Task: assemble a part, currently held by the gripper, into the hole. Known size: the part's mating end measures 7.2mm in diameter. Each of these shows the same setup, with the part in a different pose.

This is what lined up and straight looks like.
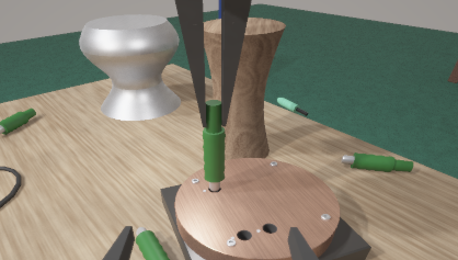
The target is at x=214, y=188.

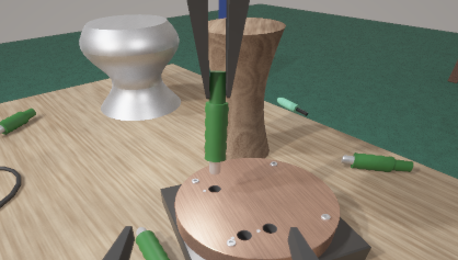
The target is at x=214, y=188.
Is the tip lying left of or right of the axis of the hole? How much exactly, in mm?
Right, 0.3 mm
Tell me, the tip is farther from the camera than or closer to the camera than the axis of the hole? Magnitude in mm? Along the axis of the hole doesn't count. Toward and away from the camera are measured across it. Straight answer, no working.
Closer, 3.2 mm

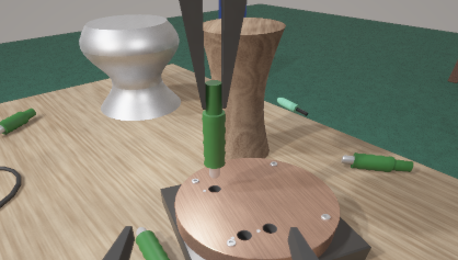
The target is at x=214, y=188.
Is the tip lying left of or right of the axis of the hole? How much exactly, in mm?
Right, 0.2 mm
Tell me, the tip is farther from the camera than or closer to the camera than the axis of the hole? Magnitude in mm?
Farther, 0.2 mm

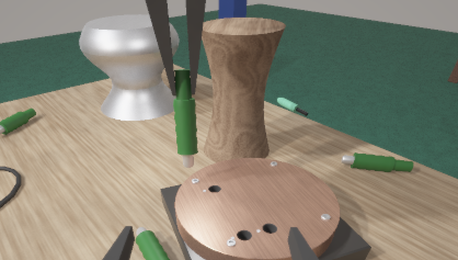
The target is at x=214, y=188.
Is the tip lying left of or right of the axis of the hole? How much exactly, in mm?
Left, 16.6 mm
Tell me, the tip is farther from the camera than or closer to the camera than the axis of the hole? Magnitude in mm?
Farther, 9.8 mm

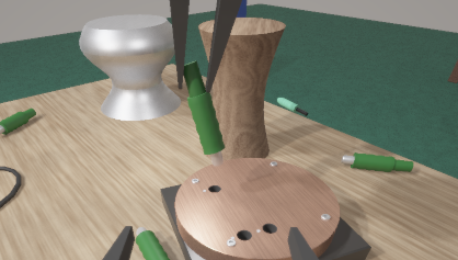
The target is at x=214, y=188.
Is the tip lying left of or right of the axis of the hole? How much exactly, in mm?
Right, 2.7 mm
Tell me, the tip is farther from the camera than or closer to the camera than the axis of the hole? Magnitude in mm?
Closer, 3.0 mm

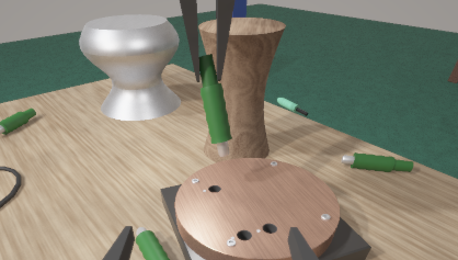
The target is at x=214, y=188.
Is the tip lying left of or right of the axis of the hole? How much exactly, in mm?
Right, 6.5 mm
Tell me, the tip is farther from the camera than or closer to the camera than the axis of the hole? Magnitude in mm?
Farther, 8.2 mm

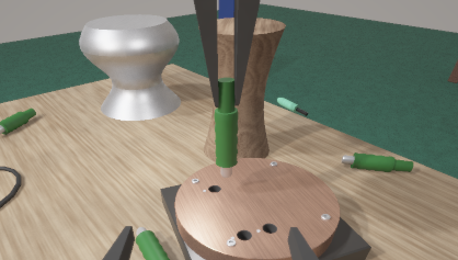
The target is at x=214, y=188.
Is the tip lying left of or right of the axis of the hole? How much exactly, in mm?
Right, 7.8 mm
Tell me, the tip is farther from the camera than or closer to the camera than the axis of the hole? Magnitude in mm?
Closer, 1.4 mm

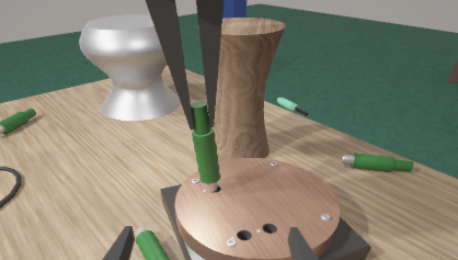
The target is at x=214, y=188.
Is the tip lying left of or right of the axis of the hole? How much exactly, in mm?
Left, 1.7 mm
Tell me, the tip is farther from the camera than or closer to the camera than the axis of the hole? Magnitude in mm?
Closer, 1.7 mm
